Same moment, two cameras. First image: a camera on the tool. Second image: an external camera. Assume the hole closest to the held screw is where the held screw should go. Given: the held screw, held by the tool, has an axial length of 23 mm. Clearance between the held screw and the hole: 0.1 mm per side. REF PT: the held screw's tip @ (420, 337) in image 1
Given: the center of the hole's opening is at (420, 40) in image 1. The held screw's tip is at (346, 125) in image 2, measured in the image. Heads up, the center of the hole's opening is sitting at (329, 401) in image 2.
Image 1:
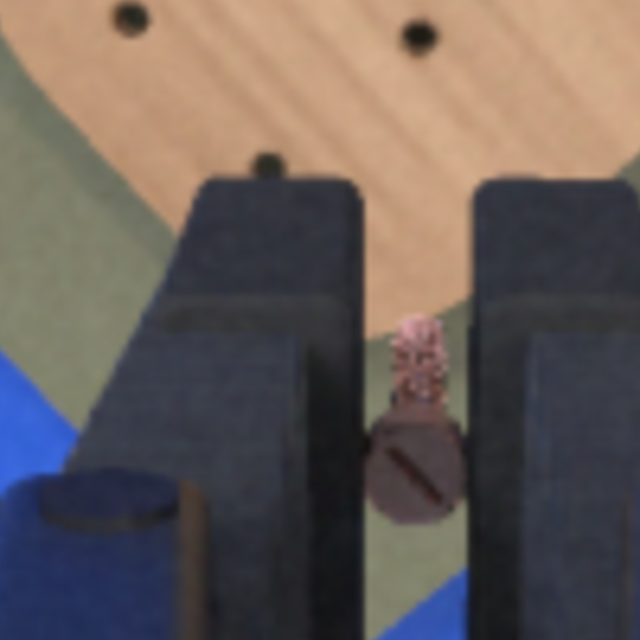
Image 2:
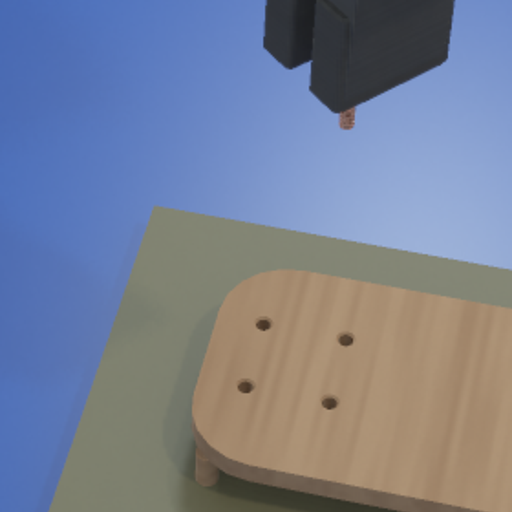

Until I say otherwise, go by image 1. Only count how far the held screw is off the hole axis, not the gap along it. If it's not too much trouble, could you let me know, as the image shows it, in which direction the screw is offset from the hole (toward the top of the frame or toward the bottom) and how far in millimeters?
Toward the bottom of the frame, 2 mm
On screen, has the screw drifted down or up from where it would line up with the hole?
Down
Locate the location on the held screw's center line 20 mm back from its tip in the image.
(415, 457)
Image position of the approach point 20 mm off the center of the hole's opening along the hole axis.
(418, 86)
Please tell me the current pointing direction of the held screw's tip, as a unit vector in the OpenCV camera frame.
[0.02, -0.34, 0.94]
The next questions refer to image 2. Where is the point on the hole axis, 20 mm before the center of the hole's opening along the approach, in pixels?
(334, 339)
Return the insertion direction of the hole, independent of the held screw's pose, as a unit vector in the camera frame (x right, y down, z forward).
[0.00, 0.72, 0.70]
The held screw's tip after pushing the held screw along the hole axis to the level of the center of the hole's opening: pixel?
(324, 407)
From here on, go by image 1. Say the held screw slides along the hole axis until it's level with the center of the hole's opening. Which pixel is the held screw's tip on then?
(425, 60)
